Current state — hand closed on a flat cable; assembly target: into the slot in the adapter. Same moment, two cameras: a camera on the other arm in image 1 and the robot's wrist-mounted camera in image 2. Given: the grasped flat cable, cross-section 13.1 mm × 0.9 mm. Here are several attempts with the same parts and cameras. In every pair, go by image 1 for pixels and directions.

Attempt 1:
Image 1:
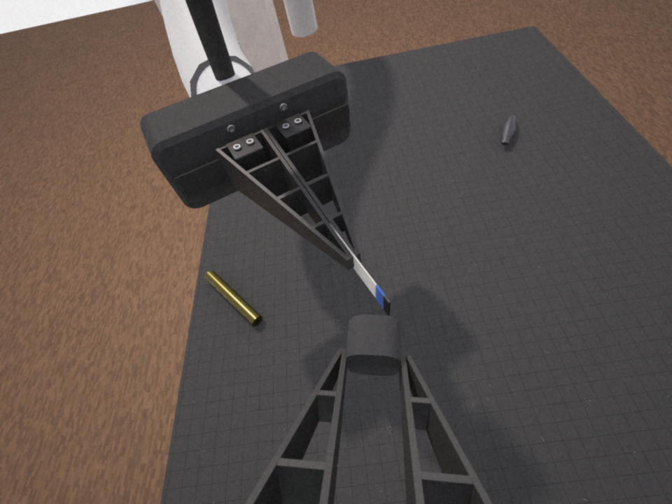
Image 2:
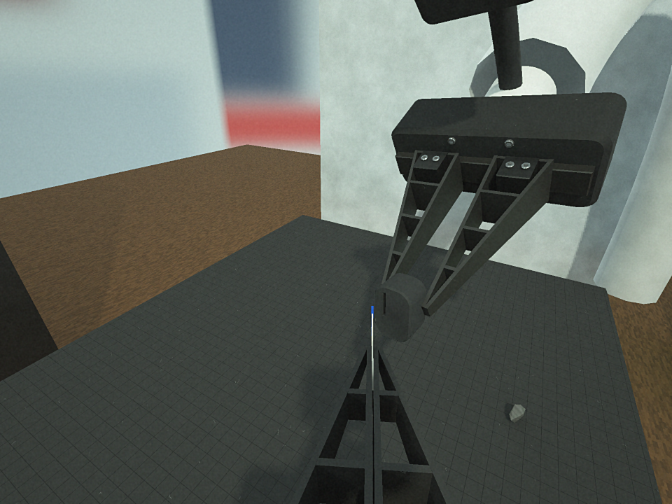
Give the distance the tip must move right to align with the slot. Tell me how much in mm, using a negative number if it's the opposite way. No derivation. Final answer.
-2
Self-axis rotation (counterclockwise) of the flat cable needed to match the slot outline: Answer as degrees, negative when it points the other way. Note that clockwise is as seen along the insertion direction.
+2.1
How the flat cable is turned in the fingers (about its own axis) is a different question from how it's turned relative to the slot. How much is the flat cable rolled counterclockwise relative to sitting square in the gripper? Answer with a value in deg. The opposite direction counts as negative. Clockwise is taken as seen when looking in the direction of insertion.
0.0

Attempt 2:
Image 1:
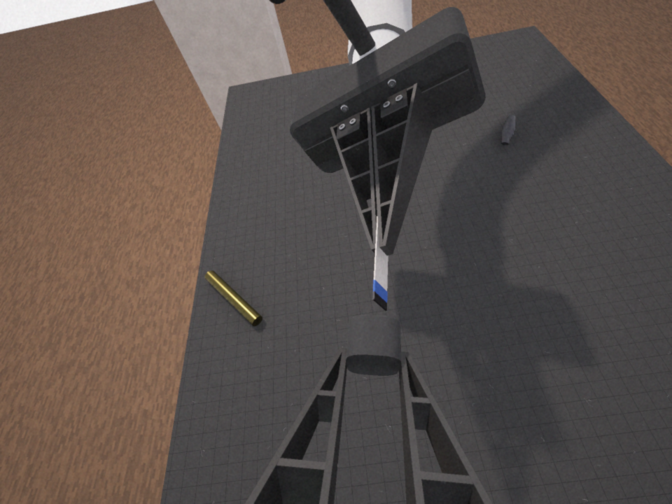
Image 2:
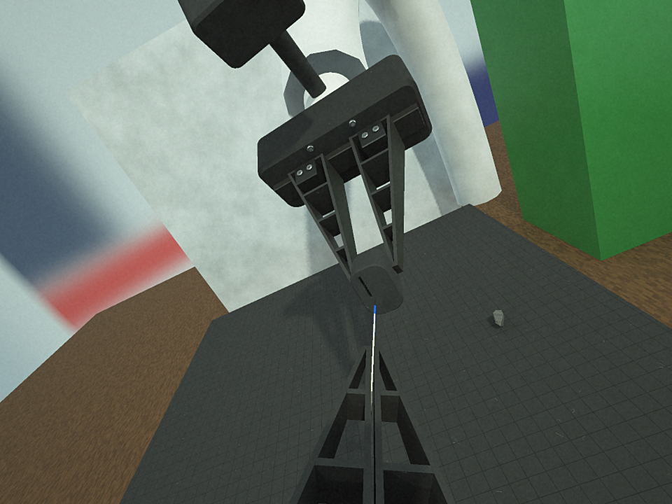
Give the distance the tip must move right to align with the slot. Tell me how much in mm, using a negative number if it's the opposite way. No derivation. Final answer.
+2
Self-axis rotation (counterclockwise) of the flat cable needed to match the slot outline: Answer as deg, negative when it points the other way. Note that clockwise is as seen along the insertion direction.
+28.6
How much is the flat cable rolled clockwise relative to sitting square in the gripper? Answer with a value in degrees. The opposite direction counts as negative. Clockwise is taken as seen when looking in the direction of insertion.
0.0

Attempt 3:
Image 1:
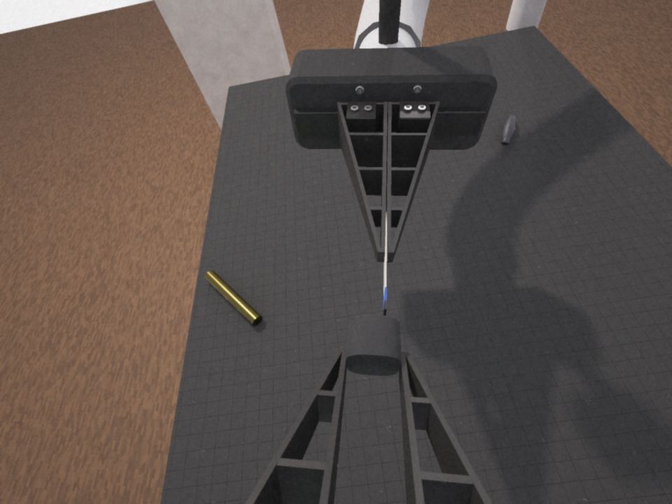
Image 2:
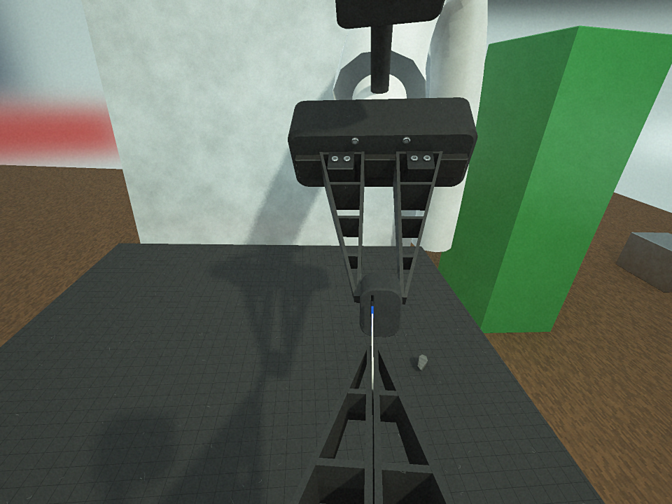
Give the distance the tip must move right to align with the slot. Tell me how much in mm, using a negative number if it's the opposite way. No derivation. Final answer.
0
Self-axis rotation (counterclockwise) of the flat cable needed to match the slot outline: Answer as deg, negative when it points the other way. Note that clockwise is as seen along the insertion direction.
0.0
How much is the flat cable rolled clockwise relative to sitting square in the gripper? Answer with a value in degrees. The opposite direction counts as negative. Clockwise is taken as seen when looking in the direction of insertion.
0.0
